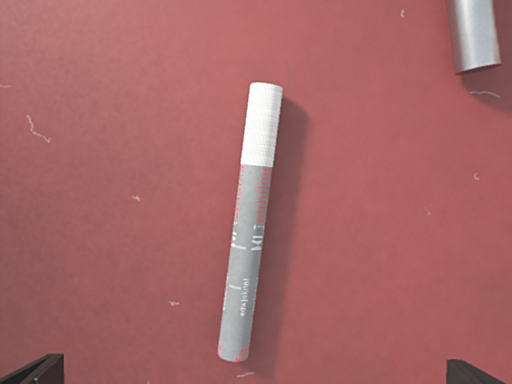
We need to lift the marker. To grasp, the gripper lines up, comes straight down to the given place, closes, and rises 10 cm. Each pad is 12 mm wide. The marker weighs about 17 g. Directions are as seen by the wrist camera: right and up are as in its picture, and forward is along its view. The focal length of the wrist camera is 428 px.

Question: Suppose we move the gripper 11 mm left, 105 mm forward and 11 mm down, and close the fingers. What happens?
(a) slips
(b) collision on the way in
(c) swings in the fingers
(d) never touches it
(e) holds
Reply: e

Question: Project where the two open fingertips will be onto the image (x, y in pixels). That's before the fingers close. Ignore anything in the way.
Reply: (133, 310) and (336, 312)
